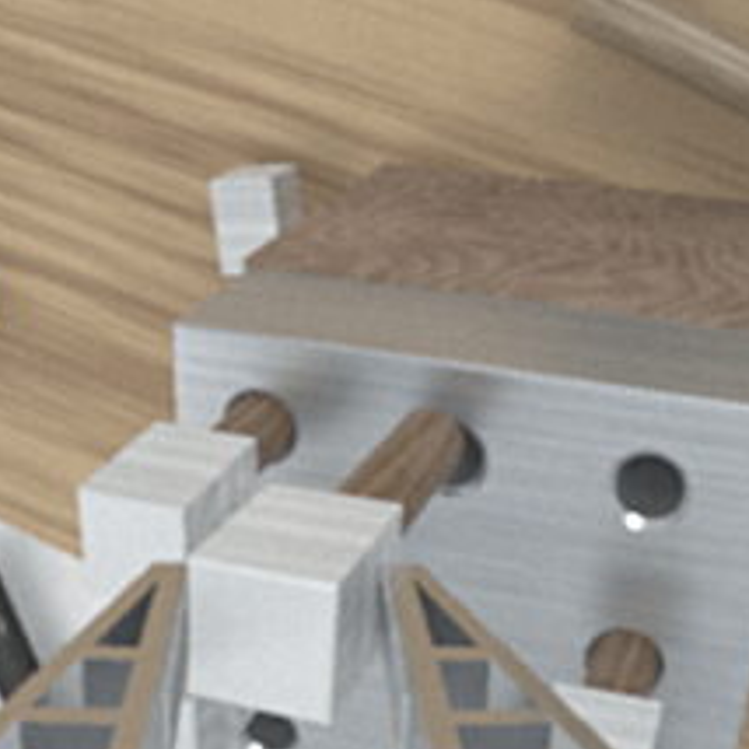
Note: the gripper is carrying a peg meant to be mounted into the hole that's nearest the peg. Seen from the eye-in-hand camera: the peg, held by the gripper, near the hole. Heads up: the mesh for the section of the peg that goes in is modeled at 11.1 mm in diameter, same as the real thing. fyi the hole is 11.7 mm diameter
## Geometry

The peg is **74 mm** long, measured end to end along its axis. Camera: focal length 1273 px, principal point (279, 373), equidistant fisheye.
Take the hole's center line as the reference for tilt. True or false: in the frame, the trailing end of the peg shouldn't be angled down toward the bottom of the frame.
False
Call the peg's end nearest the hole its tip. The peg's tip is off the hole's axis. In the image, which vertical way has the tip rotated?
Down
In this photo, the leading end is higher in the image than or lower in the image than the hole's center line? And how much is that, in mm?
Higher, 5 mm
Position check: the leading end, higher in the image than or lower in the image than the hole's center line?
Higher
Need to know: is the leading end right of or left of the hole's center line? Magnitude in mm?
Left, 2 mm
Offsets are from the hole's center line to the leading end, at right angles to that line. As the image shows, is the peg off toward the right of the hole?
No
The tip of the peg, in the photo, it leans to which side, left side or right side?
left
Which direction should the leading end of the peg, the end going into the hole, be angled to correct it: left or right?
right
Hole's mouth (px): (447, 458)
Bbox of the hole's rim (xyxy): [413, 425, 481, 490]
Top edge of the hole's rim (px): (449, 426)
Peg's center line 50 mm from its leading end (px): (329, 560)
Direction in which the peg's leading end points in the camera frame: [0.35, -0.25, 0.90]
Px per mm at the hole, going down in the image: 5.5
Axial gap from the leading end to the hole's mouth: 4 mm
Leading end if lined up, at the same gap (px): (439, 469)
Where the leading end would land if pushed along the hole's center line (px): (437, 430)
